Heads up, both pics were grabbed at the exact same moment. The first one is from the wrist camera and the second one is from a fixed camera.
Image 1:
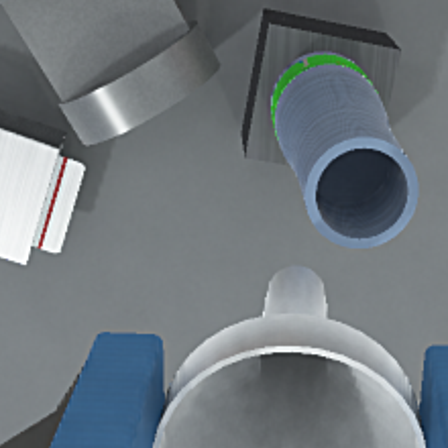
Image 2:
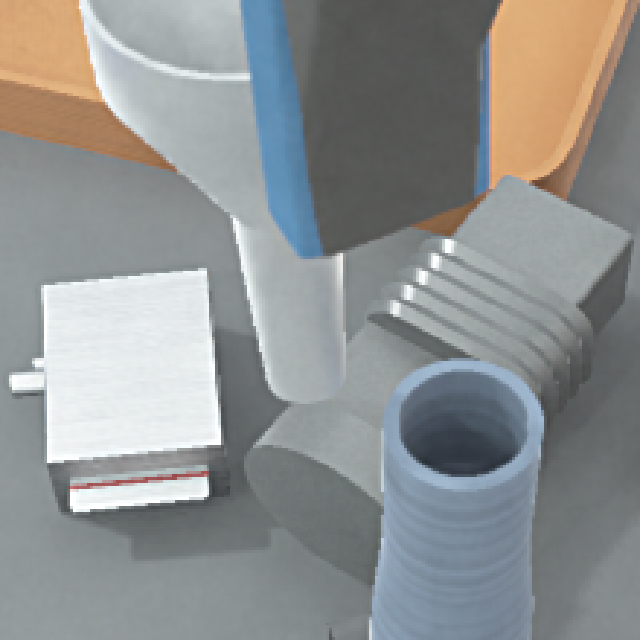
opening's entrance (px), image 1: [362, 194]
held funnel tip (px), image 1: [296, 292]
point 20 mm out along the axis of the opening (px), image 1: [378, 231]
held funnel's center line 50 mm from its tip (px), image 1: [291, 428]
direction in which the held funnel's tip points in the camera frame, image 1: [0.01, -0.47, 0.88]
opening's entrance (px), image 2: [463, 423]
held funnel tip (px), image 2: [306, 373]
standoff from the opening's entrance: 6.2 mm
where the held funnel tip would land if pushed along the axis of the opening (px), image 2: [308, 402]
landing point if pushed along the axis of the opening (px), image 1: [293, 279]
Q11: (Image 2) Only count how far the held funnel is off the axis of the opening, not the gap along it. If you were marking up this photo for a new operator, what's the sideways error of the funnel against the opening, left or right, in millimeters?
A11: Left, 19.6 mm
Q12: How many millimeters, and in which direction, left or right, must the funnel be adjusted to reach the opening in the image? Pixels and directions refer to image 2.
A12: 19.6 mm, right
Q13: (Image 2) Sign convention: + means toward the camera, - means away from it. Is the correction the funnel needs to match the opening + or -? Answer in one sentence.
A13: The correction is +.
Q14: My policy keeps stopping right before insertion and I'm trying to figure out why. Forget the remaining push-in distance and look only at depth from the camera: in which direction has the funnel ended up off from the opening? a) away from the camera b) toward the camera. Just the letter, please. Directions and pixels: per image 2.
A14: a
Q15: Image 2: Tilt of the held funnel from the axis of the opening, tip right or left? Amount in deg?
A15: right, 3°
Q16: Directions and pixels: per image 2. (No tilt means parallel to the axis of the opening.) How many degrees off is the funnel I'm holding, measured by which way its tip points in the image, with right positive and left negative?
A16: 3°
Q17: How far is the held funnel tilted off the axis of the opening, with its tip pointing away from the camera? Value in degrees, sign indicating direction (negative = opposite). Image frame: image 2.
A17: -5
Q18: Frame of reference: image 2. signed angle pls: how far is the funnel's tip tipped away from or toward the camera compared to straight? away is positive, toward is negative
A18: -5°
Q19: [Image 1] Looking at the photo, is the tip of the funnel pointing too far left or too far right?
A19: It's pointing too far right.
